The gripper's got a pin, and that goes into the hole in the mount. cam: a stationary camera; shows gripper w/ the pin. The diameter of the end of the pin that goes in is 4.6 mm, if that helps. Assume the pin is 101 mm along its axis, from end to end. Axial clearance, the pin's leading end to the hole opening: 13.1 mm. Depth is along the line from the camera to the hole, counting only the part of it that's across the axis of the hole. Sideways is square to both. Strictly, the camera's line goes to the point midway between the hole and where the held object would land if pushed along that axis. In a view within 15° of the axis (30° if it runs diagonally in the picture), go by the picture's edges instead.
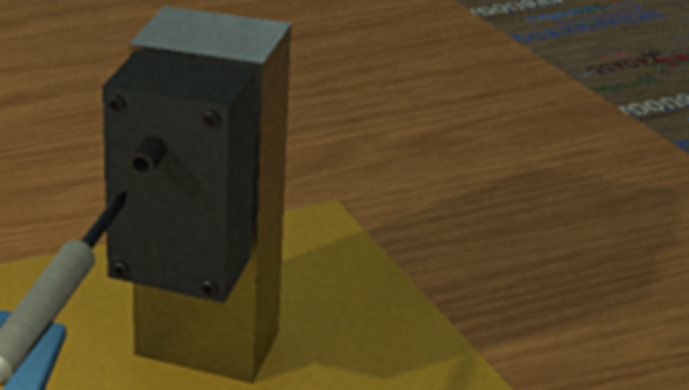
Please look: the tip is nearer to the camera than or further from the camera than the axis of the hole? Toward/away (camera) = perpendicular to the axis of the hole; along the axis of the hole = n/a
Further
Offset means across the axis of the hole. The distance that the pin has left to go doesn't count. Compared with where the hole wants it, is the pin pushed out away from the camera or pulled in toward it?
Pushed out
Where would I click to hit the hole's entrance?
(141, 165)
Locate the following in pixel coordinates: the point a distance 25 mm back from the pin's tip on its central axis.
(97, 230)
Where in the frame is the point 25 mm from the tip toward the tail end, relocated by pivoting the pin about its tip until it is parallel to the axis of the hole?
(97, 229)
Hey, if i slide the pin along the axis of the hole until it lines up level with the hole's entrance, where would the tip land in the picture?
(140, 172)
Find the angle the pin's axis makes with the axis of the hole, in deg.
0.9°
